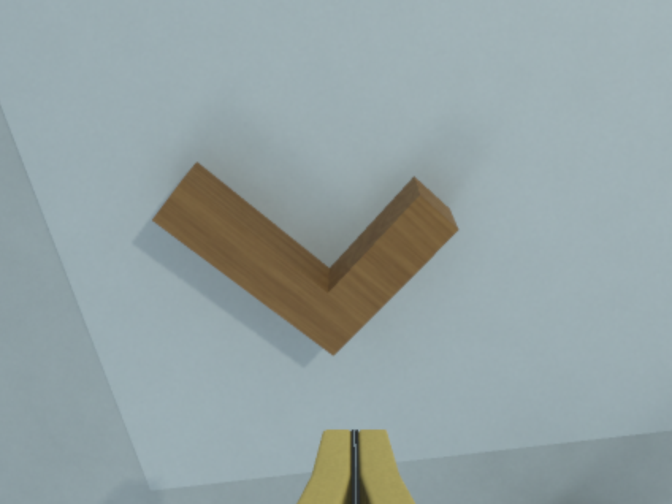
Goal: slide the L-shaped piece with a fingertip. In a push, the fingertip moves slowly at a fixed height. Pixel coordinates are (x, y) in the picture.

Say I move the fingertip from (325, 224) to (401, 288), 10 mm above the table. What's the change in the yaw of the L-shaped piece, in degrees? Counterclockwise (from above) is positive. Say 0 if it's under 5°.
-22
